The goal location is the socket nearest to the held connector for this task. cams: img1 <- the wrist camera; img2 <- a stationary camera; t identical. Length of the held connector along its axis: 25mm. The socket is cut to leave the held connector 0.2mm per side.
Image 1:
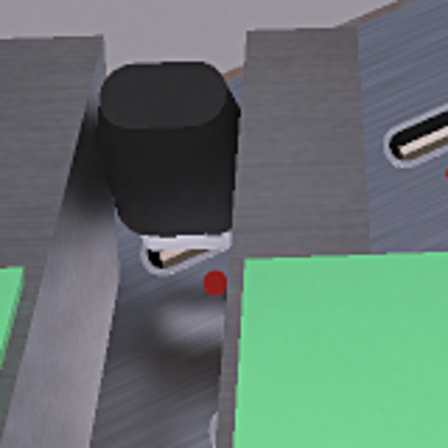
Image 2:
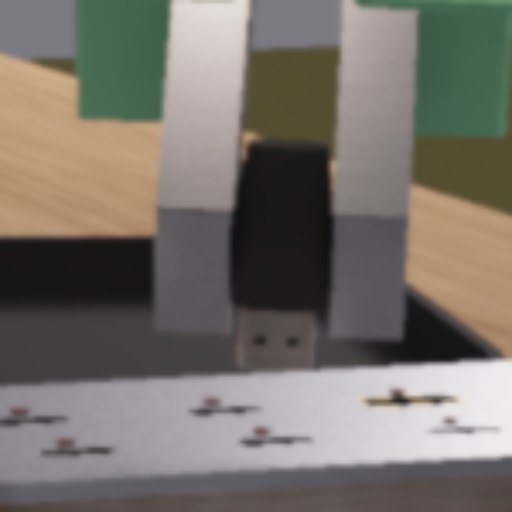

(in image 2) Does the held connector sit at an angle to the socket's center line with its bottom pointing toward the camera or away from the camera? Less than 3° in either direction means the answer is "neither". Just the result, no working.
neither
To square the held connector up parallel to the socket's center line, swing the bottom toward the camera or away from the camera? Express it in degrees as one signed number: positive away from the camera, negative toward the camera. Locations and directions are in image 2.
-1
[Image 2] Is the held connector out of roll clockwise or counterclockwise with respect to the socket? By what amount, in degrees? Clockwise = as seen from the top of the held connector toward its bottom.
clockwise, 22°
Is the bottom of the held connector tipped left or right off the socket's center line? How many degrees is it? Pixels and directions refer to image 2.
left, 1°
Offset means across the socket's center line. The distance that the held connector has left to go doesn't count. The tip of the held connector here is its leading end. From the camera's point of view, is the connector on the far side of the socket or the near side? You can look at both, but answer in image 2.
The far side
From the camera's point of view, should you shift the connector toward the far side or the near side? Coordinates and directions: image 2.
The near side
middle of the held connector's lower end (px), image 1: (194, 235)
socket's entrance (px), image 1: (196, 237)
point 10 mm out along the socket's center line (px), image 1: (187, 192)
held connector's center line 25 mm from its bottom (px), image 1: (163, 95)
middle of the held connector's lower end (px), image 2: (274, 368)
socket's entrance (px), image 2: (275, 441)
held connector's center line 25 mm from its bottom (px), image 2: (288, 144)
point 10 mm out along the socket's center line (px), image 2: (279, 351)
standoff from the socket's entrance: 7.5 mm
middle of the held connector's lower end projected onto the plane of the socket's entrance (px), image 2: (271, 435)
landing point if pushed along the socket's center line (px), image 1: (201, 268)
